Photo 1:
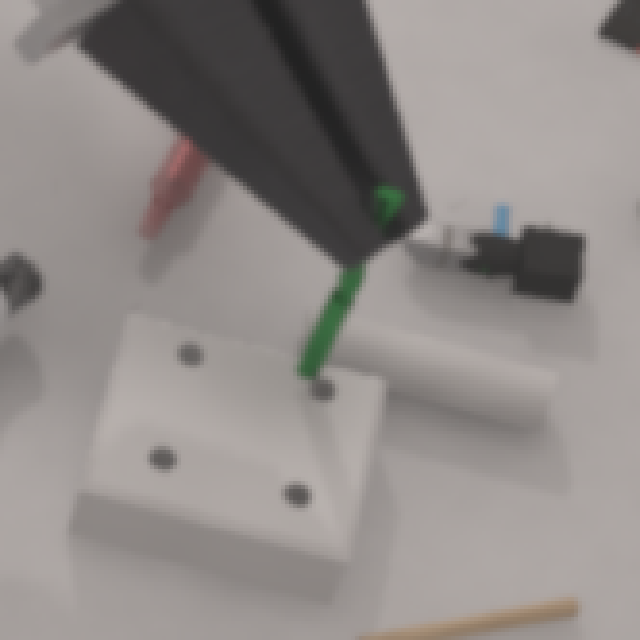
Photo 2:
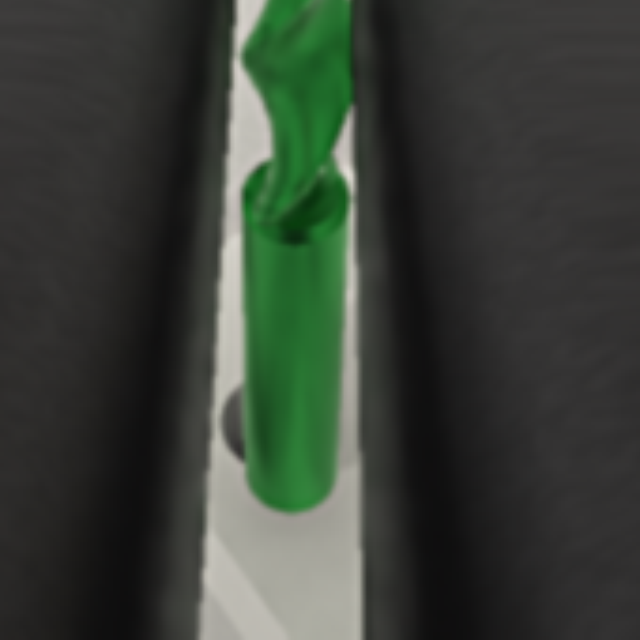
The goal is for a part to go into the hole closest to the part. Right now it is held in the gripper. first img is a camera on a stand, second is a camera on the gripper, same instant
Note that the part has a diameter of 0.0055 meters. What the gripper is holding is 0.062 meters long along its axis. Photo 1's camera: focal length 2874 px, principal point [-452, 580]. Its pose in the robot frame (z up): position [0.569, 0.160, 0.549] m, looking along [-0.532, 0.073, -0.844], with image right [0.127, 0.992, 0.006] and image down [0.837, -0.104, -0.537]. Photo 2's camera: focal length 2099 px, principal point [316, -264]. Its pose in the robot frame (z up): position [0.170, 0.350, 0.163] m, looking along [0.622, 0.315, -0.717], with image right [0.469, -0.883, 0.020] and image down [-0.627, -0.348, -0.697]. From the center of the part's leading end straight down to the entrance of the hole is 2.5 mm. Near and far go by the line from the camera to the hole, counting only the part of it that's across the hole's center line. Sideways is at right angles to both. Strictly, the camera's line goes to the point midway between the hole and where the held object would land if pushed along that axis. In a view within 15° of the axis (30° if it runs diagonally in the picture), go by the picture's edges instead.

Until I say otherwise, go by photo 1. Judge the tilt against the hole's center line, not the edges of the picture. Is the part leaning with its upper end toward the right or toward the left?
Its upper end is leaning toward the right.
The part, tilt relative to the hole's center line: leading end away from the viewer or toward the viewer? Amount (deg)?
1 degree away
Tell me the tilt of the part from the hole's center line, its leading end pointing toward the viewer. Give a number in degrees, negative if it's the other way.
-1
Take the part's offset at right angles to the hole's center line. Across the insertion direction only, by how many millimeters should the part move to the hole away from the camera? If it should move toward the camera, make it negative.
-1 mm
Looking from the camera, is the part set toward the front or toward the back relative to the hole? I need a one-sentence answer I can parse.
It is set toward the back.
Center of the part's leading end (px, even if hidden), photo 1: [307, 371]
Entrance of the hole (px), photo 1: [322, 389]
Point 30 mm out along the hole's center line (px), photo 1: [355, 304]
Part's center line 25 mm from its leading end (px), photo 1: [338, 304]
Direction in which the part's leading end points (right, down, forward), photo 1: [-0.04, 0.50, 0.86]
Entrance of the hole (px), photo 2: [271, 421]
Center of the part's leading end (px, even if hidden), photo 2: [291, 473]
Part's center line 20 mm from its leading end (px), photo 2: [294, 282]
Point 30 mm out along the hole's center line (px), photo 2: [274, 145]
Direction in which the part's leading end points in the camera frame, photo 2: [-0.02, 0.73, 0.68]
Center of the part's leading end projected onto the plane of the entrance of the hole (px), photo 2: [290, 492]
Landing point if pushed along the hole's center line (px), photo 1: [304, 378]
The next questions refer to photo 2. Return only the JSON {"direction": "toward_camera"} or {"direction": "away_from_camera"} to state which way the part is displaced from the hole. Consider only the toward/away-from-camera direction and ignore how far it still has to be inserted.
{"direction": "toward_camera"}
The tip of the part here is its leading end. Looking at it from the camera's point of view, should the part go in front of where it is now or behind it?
behind
